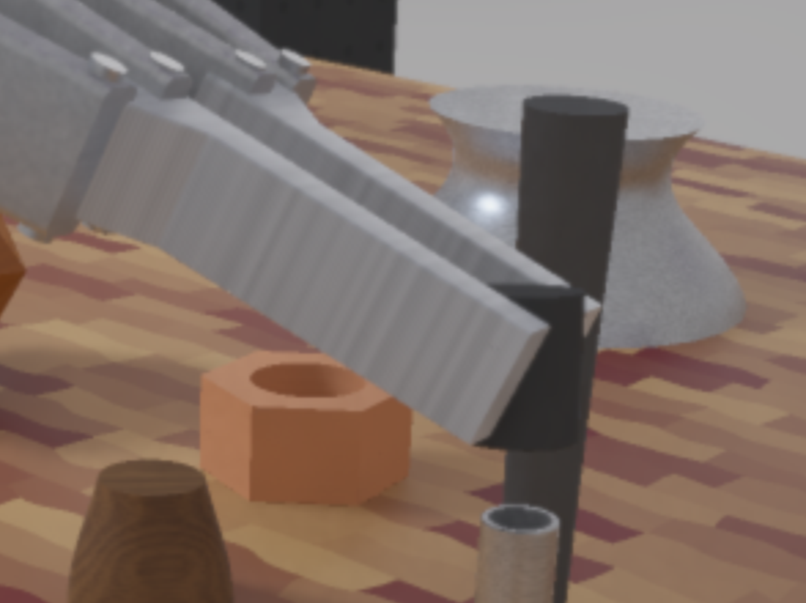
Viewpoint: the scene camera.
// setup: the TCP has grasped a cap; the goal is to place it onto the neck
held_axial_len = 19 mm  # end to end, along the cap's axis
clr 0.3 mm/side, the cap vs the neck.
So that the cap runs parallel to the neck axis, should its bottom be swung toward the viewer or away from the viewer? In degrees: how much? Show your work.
If it were straight, the cap would be seen about 72° from end-on
It's seen about 80° from end-on
Its upper end leans 80 - 72 = 8° away from the viewer, so its bottom points toward the viewer
=> Away, 8 degrees

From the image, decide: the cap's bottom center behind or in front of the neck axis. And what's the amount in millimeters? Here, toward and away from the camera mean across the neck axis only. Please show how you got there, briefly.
Bottom at (520, 441), neck at (520, 518)
Gap along the axis ≈ 11.7 mm
Pushed straight on, it lands at (513, 526)
Its miss has a component of 8.5 px toward the viewer
Scale that way ≈ 2.68 px/mm
Offset = 8.5 / 2.68 = 3.2 mm
=> In front, 3.2 mm
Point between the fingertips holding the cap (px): (538, 373)
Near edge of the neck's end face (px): (519, 532)
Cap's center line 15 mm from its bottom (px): (524, 323)
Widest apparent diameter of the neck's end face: 79 px
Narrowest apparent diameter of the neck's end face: 28 px
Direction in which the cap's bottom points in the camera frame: [-0.01, 0.95, 0.30]
